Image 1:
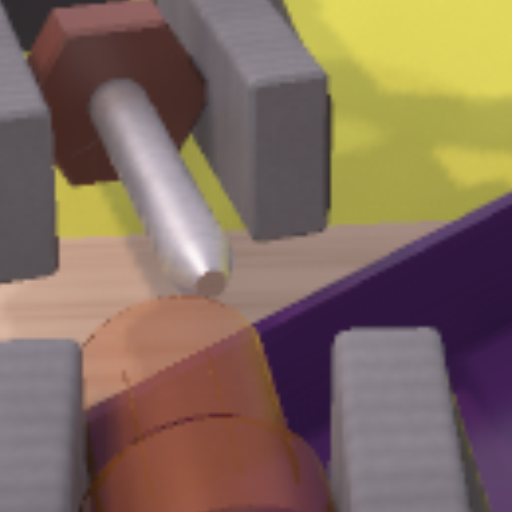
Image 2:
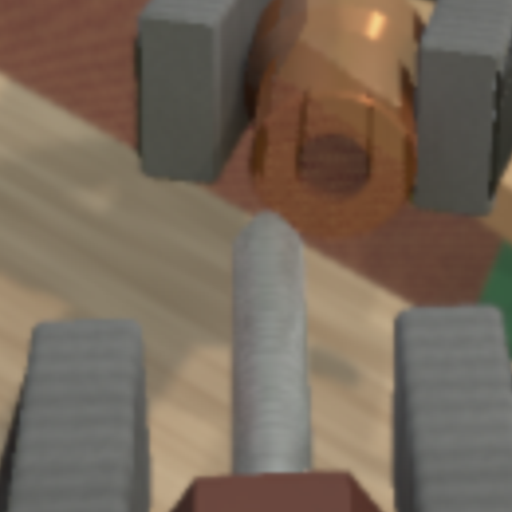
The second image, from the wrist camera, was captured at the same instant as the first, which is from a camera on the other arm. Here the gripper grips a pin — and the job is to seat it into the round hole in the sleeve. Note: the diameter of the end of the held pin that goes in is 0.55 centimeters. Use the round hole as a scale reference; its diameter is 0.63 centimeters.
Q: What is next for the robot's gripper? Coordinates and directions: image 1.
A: Swing the pin's tail end 6° right and 8° closer to the camera, pivoting on its leading end. Move the pin 4.7 mm left and 1.2 mm closer to the camera. Then slide it straight in.
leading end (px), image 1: [211, 284]
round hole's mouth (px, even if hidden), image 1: [167, 367]
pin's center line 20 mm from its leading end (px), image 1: [151, 169]
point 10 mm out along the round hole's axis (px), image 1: [146, 279]
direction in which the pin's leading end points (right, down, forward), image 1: [0.34, 0.36, -0.87]
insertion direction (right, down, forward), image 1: [0.26, 0.51, -0.82]
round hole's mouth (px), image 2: [332, 168]
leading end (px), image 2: [266, 223]
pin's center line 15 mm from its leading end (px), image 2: [269, 357]
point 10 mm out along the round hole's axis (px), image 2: [328, 229]
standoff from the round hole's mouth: 8.8 mm
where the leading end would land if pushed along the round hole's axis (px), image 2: [273, 170]
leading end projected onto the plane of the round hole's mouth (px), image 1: [233, 360]
